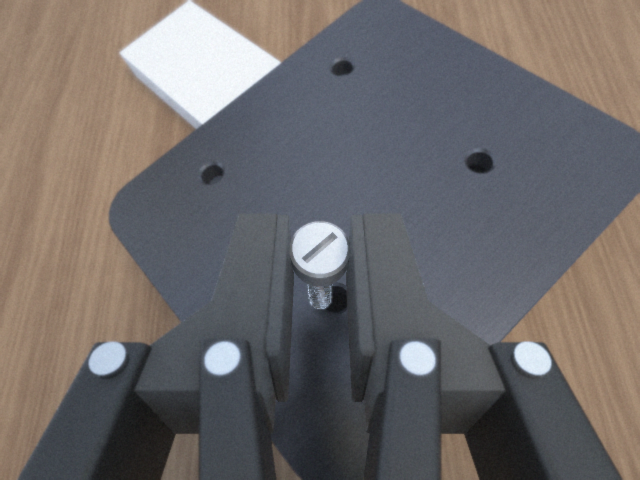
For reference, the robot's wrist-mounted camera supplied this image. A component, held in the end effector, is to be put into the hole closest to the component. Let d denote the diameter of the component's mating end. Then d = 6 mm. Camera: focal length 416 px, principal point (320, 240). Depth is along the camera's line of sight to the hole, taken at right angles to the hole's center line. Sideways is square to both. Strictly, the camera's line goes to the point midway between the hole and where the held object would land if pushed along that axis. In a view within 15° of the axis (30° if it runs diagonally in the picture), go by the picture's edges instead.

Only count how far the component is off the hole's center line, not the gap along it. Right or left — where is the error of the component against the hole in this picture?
Left
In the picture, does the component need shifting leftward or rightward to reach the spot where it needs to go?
It needs shifting rightward.
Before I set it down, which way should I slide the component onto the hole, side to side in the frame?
Right
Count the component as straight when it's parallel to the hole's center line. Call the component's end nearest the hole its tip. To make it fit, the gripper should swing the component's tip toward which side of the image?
Right
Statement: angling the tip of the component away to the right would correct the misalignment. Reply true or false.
true
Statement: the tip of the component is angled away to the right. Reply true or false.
false
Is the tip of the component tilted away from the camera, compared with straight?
Yes
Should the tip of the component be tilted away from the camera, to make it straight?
No
